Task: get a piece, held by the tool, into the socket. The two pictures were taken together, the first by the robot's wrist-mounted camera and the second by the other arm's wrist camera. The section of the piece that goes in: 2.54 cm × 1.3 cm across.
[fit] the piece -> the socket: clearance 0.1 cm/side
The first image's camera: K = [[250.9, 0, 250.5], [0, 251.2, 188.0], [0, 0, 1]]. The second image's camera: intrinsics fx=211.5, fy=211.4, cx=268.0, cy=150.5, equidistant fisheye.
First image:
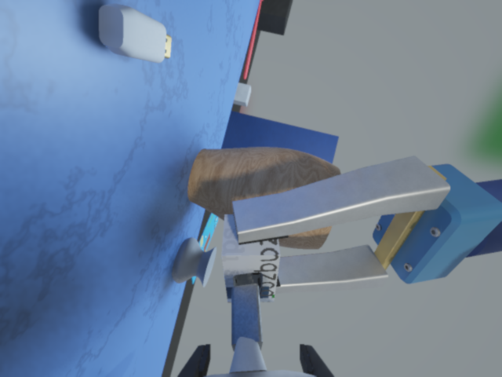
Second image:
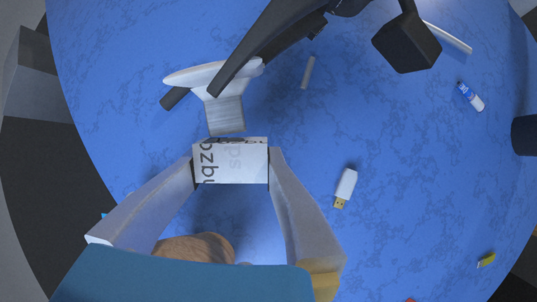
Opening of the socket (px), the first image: [247, 286]
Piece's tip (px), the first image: [245, 292]
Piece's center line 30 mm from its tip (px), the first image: [247, 365]
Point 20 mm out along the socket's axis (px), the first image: [248, 327]
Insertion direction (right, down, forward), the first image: [-0.02, -0.66, 0.75]
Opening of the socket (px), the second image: [226, 139]
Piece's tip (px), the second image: [229, 132]
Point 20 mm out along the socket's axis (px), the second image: [225, 109]
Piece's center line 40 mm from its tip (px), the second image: [219, 73]
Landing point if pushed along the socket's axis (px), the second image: [229, 139]
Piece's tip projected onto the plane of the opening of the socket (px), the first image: [245, 284]

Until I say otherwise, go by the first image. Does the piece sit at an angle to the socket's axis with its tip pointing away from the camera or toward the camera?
Toward

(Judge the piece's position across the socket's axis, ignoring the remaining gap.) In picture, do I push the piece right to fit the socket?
Yes

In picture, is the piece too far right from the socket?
No

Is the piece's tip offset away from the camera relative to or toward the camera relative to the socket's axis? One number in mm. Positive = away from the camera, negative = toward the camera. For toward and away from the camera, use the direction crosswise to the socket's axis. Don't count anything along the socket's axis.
-2

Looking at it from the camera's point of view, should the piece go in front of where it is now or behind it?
behind

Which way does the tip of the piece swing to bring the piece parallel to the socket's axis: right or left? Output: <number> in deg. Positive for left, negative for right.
-2

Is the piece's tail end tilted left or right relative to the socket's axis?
Right
